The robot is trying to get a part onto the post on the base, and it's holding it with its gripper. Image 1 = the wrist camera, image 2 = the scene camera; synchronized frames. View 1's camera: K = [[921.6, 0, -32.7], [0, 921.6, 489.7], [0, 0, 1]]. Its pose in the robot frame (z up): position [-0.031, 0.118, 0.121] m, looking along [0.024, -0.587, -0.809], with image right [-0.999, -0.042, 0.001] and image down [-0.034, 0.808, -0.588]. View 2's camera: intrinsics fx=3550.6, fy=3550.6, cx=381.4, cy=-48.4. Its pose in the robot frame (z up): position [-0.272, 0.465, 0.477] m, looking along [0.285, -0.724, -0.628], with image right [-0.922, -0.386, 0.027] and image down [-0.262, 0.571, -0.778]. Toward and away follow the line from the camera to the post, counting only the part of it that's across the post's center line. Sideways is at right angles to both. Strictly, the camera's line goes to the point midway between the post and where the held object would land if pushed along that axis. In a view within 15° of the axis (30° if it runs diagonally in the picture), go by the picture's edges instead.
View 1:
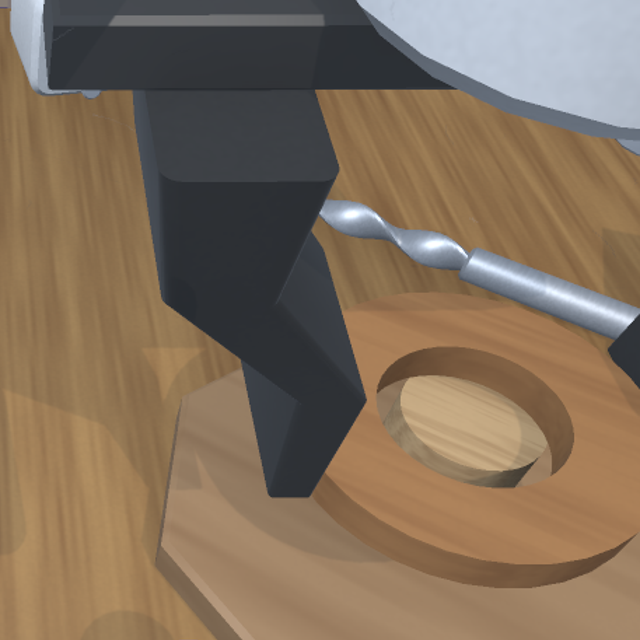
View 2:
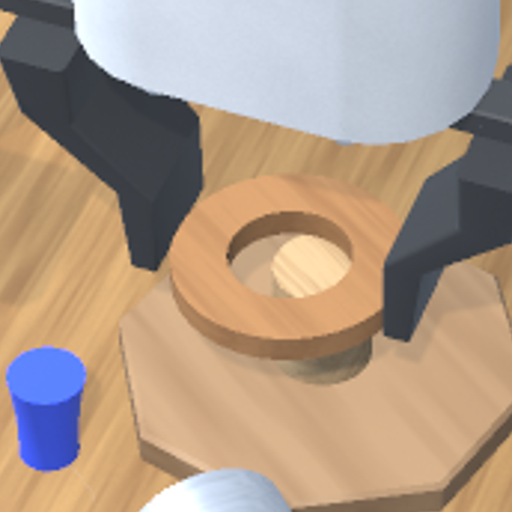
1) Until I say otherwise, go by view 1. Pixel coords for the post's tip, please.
(473, 414)
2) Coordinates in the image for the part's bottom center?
(455, 441)
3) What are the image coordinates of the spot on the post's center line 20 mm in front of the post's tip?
(551, 299)
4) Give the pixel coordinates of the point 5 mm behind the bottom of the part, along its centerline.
(471, 415)
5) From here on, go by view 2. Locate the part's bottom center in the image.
(290, 276)
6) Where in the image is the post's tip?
(323, 267)
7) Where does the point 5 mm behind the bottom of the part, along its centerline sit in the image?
(290, 256)
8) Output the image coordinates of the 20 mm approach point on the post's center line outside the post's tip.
(325, 186)
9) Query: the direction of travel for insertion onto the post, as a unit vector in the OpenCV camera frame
[-0.03, 0.78, 0.63]
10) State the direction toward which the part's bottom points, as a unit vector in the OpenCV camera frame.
[0.01, 0.79, 0.62]
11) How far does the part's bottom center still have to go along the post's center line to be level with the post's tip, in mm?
1 mm
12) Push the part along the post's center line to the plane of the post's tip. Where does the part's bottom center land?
(290, 279)
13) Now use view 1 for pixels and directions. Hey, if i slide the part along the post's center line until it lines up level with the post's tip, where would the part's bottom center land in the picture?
(452, 445)
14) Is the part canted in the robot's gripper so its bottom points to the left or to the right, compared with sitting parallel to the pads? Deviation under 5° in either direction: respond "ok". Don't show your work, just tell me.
ok
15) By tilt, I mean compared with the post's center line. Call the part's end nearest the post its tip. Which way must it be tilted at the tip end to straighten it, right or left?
left
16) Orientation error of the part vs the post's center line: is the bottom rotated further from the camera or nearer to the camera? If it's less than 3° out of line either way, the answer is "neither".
neither
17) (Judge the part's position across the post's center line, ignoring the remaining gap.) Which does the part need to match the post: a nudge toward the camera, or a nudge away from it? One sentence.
It needs a nudge away from the camera.
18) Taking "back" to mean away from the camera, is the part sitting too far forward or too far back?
too far forward
